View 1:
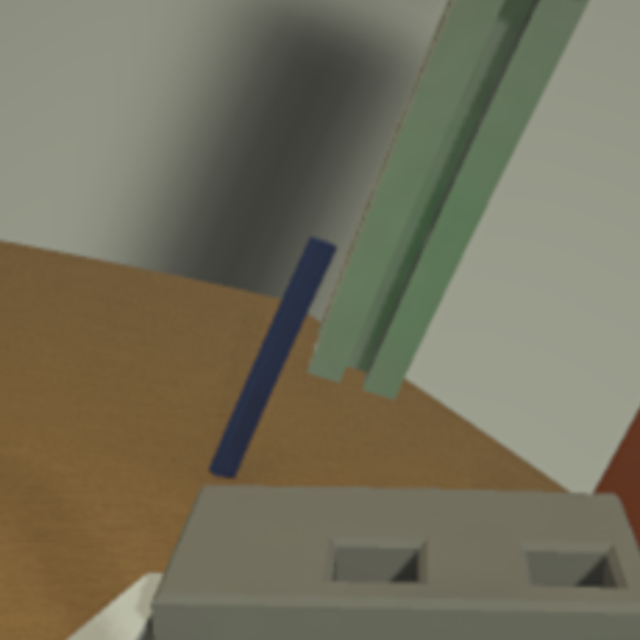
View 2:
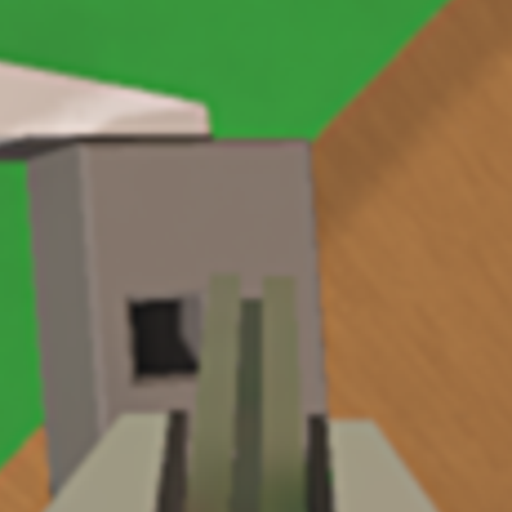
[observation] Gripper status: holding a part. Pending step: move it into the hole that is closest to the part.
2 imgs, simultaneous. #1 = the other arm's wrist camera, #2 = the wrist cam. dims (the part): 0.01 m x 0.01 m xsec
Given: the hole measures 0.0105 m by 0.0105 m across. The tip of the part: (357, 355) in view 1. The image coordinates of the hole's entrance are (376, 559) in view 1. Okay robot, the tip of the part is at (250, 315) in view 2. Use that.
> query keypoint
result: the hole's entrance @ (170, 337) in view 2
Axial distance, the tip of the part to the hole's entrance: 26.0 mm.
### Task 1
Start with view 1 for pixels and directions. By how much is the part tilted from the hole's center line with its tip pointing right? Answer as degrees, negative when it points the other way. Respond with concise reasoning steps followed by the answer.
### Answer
Tip at (357, 355)
30 mm back along its center line: (448, 146)
If it were straight, that would be at (360, 88)
The difference has a component of 85.4 px right
At about 10.06 px/mm, that's 85.4 / 10.06 = 8.5 mm
Its rear end leans asin(8.5 / 30) = 16° that way, so its tip points left
Final answer: -16
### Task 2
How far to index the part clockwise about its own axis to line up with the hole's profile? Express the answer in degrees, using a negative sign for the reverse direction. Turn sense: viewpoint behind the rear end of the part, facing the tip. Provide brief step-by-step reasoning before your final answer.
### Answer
Across its tip, its midline runs from (315, 342) to (399, 369)
Matched to the hole, that would run from (315, 343) to (400, 368)
So it's rolled about 2° clockwise
Final answer: -2
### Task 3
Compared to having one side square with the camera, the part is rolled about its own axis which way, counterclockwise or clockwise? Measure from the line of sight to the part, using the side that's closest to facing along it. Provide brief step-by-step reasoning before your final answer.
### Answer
Across its tip, its midline runs from (315, 342) to (399, 369)
Square to the camera, that would run from (316, 339) to (398, 372)
So it's rolled about 7° counterclockwise
Final answer: Counterclockwise
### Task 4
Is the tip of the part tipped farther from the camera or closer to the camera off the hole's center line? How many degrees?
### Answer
Farther, 29 degrees
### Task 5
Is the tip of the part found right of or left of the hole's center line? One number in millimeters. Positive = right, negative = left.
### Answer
-2.3
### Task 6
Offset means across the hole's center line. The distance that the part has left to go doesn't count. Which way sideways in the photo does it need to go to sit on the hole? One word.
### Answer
right
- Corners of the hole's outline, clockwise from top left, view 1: (336, 539), (419, 541), (419, 579), (331, 578)
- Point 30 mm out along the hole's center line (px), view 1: (378, 320)
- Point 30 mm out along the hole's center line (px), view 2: (274, 333)
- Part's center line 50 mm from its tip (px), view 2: (245, 482)
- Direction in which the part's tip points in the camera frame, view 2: [0.01, -0.41, 0.91]
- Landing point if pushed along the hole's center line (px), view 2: (163, 320)
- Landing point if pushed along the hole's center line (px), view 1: (357, 562)
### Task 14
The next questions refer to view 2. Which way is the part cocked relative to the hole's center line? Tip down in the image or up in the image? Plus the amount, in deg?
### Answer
Up, 18 degrees
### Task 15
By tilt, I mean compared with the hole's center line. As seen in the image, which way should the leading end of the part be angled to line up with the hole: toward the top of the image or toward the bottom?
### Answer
bottom
